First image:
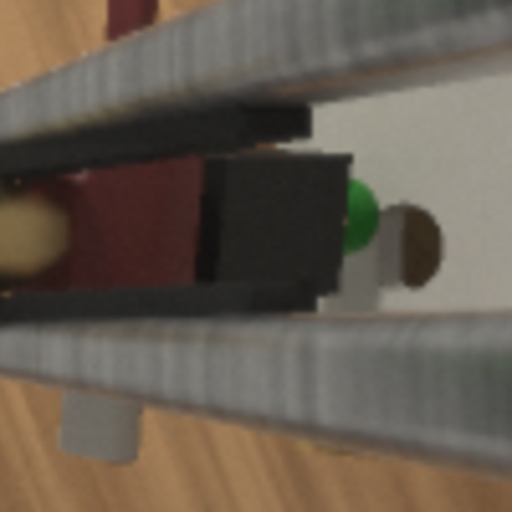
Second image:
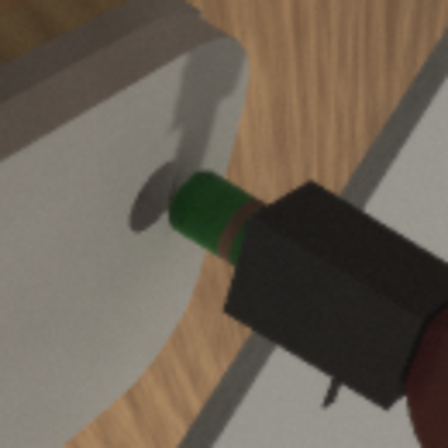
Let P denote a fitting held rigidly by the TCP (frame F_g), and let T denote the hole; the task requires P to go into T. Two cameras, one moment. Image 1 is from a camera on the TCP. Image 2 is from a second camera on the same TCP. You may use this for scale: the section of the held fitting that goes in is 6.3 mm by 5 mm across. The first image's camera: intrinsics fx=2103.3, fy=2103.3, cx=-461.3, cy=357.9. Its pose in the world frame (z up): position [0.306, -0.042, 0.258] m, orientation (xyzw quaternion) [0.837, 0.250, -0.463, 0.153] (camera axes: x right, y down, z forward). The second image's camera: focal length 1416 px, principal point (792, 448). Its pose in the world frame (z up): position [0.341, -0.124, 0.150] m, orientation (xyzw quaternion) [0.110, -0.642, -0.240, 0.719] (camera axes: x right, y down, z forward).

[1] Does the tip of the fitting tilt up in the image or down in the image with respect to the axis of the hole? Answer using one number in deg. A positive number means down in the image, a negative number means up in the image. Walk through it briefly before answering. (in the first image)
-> Tip at (344, 216)
30 mm back along its center line: (126, 228)
If it were straight, that would be at (109, 212)
The difference has a component of 16.5 px down in the image
At about 13.73 px/mm, that's 16.5 / 13.73 = 1.2 mm
Its back end leans asin(1.2 / 30) = 2° that way, so its tip points up in the image
Answer: -2
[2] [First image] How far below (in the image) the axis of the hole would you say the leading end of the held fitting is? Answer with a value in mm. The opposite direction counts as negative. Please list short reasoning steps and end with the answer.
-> Tip at (344, 216), hole at (401, 248)
Gap along the axis ≈ 0.7 mm
Pushed straight in, it lands at (349, 216)
Its miss has a component of 31.5 px up in the image
Scale that way ≈ 12.36 px/mm
Offset = 31.5 / 12.36 = 2.5 mm
Answer: -2.5
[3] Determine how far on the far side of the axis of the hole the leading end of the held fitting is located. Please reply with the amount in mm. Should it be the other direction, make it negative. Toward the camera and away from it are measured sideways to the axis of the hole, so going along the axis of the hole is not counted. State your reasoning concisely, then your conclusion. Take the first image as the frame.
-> The first image: tip at (344, 216), hole at (401, 248)
The second image: tip at (190, 198), hole at (156, 196)
Let g be the gap along the axis, d the offset away from the first image's camera, and s the offset downward in the first image
s ≈ -2.5 mm
In the first image it looks 4.3 mm out along the axis: 0.52 g + 0.86 d + 0.01 s = 4.3
In the second image it looks 2.5 mm out along the axis: 0.94 g + 0.25 d - 0.24 s = 2.5
Solving: g = 0.8 mm, d = 4.5 mm
Answer: +4.5
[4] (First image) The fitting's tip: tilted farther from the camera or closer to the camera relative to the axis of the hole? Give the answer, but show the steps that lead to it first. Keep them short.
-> Tip at (344, 216)
30 mm back along its center line: (126, 228)
If it were straight, that would be at (109, 212)
The difference has a component of 17.5 px closer to the camera
At about 11.17 px/mm, that's 17.5 / 11.17 = 1.6 mm
Its back end leans asin(1.6 / 30) = 3° that way, so its tip points farther from the camera
Answer: Farther
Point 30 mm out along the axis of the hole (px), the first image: (167, 247)
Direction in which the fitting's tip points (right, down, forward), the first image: [0.77, -0.07, 0.63]
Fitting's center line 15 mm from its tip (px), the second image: (334, 286)
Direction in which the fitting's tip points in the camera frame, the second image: [-0.85, -0.52, -0.02]
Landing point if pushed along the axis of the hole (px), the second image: (183, 194)
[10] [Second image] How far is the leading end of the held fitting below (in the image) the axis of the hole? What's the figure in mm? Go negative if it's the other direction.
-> -1.4
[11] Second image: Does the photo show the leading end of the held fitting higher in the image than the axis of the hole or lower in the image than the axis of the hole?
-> Higher
